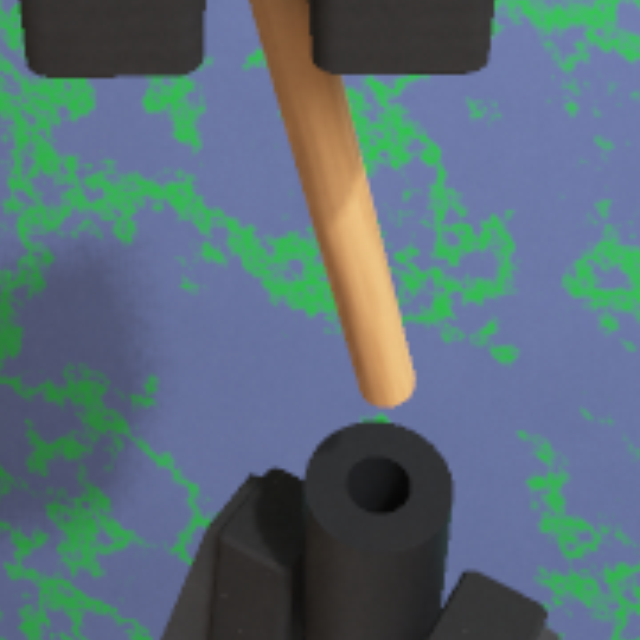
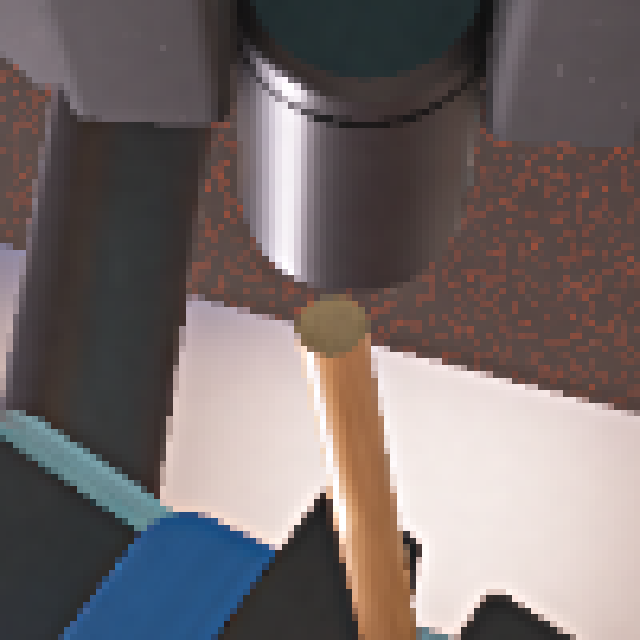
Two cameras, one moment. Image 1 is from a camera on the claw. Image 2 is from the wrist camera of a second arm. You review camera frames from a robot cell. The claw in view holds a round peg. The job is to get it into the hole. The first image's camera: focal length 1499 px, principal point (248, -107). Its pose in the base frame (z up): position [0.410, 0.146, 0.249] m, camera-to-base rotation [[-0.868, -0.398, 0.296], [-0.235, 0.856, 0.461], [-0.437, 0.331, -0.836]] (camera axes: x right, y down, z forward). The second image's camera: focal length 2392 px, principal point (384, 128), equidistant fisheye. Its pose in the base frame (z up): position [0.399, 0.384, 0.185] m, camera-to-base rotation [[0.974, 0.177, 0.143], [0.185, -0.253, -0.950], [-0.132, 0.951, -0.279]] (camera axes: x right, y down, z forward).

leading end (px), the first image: (386, 381)
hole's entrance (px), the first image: (378, 484)
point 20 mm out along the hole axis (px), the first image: (387, 334)
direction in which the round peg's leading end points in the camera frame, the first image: [0.20, 0.76, 0.61]
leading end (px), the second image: (331, 326)
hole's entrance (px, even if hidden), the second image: (353, 188)
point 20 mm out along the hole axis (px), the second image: (347, 321)
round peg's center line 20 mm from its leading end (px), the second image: (359, 477)
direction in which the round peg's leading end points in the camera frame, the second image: [-0.08, -0.61, -0.79]
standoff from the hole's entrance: 16.7 mm
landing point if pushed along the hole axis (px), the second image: (335, 215)
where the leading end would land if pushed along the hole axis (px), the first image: (379, 505)
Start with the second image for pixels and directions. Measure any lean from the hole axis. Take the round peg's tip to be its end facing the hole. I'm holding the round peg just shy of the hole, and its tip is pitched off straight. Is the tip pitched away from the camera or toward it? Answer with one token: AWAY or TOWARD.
AWAY
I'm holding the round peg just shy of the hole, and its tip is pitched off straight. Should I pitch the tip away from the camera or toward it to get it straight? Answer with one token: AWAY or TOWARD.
TOWARD
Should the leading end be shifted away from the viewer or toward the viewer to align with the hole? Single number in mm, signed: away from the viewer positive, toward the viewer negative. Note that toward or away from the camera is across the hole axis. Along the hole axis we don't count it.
+1.8
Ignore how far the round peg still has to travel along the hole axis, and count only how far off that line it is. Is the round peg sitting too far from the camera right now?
No
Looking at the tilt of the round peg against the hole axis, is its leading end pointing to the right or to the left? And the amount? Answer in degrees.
7 degrees left
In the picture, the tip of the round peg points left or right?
left
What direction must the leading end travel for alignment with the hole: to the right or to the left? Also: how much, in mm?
1.0 mm right
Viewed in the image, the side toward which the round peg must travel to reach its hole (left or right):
Right
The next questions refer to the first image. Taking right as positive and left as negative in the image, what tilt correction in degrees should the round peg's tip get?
-11°
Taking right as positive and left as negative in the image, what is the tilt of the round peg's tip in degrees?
11°
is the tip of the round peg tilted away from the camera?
yes
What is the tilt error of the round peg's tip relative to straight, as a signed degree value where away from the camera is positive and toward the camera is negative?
+6°
